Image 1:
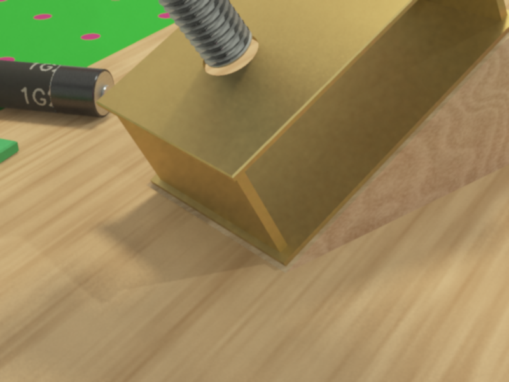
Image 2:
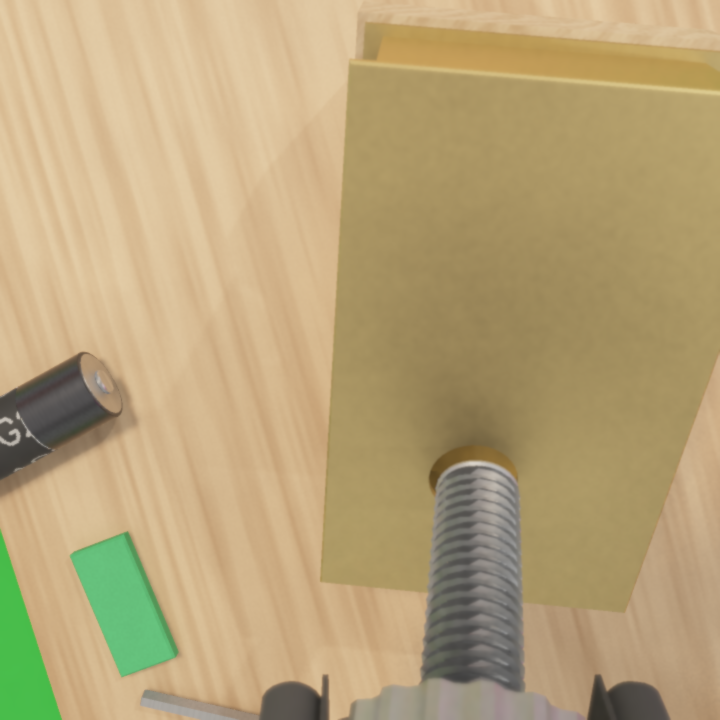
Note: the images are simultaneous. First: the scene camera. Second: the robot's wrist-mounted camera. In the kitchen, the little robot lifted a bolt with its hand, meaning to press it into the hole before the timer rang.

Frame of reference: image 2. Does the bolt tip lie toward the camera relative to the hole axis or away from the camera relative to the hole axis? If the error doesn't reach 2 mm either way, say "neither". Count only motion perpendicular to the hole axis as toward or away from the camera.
neither
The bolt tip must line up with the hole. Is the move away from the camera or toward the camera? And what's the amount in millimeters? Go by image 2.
0.0 mm
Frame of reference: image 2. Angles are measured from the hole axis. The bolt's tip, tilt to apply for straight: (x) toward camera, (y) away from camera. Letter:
y
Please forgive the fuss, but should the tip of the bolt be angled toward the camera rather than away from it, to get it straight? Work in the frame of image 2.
No
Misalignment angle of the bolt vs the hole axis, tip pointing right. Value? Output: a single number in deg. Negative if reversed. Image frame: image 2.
5
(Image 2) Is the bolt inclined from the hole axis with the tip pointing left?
no
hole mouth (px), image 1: (230, 54)
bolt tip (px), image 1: (229, 48)
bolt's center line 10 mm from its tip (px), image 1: (210, 23)
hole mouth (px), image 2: (473, 480)
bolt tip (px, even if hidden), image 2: (477, 487)
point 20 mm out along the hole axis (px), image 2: (479, 556)
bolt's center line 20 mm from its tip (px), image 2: (475, 573)
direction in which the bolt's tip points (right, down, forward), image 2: [0.14, -0.60, 0.78]
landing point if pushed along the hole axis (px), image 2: (476, 480)
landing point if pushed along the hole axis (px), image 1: (232, 54)
